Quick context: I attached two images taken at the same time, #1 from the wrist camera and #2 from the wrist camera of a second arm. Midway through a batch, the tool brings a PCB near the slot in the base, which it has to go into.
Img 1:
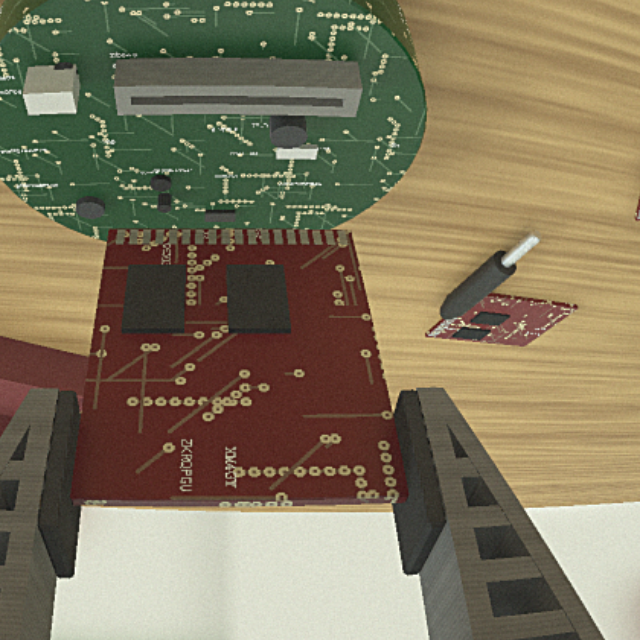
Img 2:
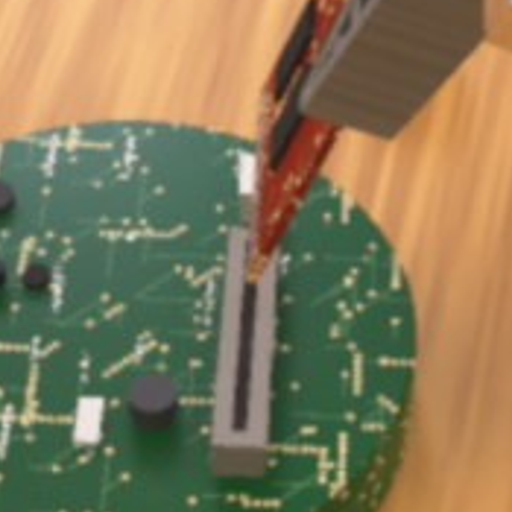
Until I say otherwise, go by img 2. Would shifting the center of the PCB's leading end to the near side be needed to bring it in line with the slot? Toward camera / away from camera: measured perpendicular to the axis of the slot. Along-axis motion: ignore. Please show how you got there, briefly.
Img 2: leading end at (257, 185), slot at (246, 332)
Img 1: leading end at (230, 231), slot at (238, 100)
Let g be the gap along the axis, d the offset away from img 2's camera, and s the offset to the right in img 2
s ≈ 1.8 mm
In img 2 it looks 20.7 mm out along the axis: 0.66 g + 0.75 d = 20.7
In img 1 it looks -1.9 mm across the axis (right is positive): -1.0 d = -1.9
Solving: g = 29.2 mm, d = 1.9 mm
Final answer: Yes

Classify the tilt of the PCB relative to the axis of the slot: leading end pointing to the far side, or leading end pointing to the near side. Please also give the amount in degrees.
1 deg to the far side

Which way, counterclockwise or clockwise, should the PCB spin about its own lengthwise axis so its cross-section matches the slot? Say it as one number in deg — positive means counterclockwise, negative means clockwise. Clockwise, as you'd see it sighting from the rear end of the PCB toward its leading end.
0

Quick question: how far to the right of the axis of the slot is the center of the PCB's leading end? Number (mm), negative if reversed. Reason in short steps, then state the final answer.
Leading end at (257, 185), slot at (246, 332)
Gap along the axis ≈ 29.1 mm
Pushed straight in, it lands at (258, 322)
Its miss has a component of 12.2 px right
Scale that way ≈ 6.64 px/mm
Offset = 12.2 / 6.64 = 1.8 mm
Final answer: +1.8

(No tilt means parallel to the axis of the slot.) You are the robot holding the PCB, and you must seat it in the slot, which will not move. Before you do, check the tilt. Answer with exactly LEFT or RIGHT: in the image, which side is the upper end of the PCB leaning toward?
RIGHT

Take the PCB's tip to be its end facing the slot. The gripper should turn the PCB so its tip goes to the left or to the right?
So the tip goes to the right.
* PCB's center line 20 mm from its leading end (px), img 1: (234, 321)
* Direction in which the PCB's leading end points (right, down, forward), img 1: [0.00, -0.71, 0.70]
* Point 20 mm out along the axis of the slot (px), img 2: (245, 239)
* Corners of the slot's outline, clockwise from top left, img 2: (246, 240), (261, 240), (247, 431), (231, 430)
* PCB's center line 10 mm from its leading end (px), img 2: (283, 137)
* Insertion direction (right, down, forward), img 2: [0.04, 0.66, 0.75]
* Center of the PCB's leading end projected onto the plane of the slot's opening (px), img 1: (227, 93)

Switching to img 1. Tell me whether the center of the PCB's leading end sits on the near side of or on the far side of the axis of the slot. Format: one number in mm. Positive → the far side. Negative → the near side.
-1.8
